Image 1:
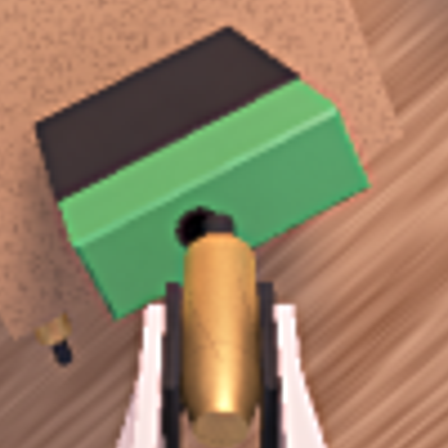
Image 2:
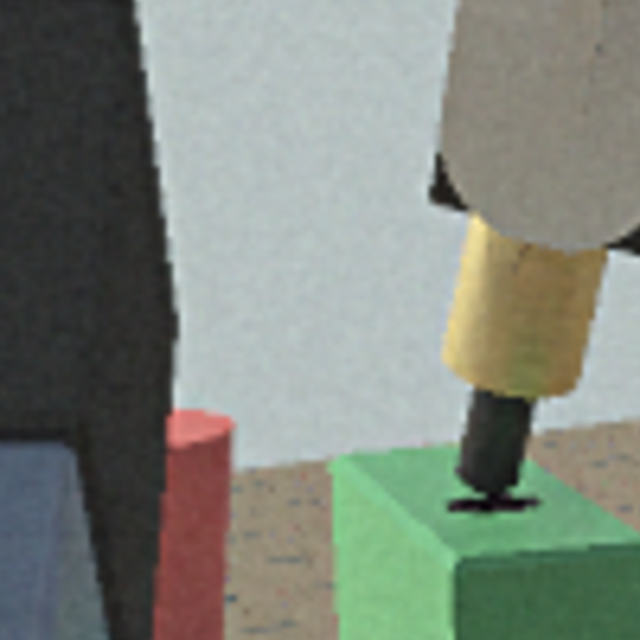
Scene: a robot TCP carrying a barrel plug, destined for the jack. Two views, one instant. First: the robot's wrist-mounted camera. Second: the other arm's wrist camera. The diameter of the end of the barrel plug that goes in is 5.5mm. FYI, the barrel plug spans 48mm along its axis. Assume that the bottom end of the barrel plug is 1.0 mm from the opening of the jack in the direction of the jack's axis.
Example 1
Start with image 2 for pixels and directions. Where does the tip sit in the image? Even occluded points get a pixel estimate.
(485, 484)

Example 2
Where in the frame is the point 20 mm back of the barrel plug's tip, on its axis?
(532, 268)

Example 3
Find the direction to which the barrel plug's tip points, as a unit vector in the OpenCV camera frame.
[-0.19, 0.93, 0.33]

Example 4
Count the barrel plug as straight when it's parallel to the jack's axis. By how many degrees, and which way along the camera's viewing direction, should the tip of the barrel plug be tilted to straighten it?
16° toward the camera

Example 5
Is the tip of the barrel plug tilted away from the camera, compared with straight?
Yes

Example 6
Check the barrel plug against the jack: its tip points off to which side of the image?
Left

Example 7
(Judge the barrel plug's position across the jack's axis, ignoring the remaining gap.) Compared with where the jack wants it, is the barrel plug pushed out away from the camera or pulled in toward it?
Pushed out

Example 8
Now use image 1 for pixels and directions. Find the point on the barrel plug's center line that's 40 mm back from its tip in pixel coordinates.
(220, 389)

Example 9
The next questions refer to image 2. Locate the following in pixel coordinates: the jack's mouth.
(493, 504)

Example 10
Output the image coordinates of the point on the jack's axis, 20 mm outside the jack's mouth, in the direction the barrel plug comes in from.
(482, 264)

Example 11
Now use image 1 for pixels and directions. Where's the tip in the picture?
(218, 222)

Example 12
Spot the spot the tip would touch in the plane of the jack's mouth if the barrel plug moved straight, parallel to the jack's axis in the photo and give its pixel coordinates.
(217, 220)

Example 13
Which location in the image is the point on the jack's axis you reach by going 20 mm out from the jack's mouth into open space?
(226, 272)

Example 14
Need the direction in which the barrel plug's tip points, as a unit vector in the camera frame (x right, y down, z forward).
[-0.01, -0.56, 0.83]

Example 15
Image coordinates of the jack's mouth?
(198, 229)

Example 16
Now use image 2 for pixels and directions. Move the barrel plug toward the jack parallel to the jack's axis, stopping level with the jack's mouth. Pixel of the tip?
(485, 496)
